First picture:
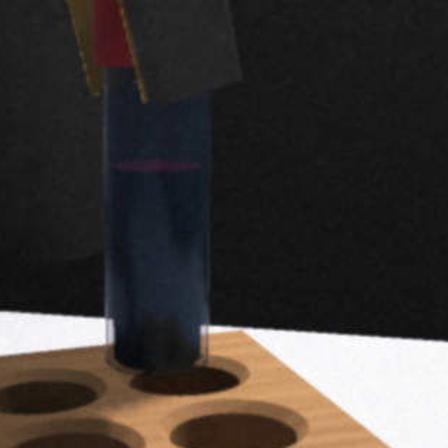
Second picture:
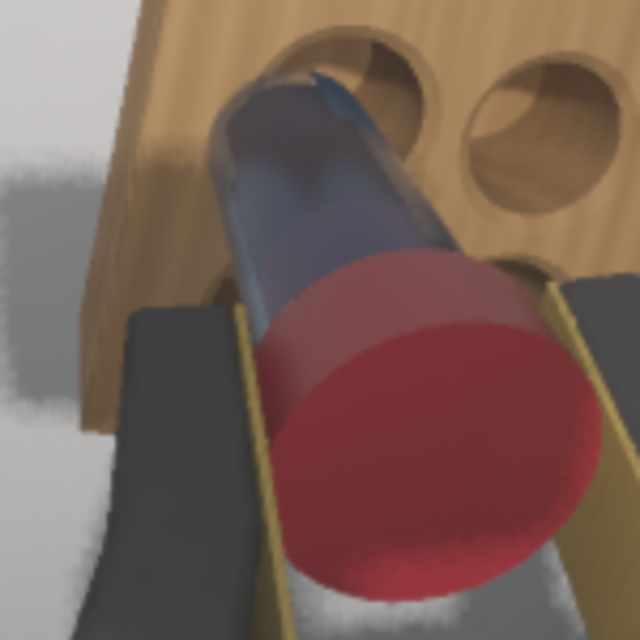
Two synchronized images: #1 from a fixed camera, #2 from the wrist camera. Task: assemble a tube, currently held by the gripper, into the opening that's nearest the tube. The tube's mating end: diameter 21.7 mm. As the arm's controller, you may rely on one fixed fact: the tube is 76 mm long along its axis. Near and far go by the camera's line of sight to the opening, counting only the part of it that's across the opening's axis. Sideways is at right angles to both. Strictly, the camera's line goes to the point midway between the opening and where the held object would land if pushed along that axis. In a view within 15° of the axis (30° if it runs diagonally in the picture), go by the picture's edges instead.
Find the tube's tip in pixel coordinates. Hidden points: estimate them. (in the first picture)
(157, 363)

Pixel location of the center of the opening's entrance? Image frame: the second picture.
(343, 123)

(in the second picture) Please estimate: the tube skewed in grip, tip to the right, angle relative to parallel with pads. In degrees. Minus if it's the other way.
0

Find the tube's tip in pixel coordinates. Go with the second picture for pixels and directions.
(288, 146)

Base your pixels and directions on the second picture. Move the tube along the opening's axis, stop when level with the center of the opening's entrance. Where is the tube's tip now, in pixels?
(288, 145)

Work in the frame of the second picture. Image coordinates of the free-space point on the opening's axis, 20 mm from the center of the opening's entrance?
(378, 182)

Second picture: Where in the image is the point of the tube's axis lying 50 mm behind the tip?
(368, 322)

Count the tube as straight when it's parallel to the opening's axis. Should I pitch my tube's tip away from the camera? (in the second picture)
No.

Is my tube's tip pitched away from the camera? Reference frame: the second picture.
Yes.

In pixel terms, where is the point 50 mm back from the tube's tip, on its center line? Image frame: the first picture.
(157, 126)

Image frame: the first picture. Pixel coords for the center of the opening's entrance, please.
(184, 373)

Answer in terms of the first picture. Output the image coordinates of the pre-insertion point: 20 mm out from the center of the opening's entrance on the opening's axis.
(181, 278)

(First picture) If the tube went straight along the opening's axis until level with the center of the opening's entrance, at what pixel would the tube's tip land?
(157, 365)

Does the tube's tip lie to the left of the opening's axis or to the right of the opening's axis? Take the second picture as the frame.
Left

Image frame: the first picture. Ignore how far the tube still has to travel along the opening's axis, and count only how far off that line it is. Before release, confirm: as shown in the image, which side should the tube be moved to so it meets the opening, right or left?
Right

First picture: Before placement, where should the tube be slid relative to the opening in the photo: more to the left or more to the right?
It should be slid more to the right.
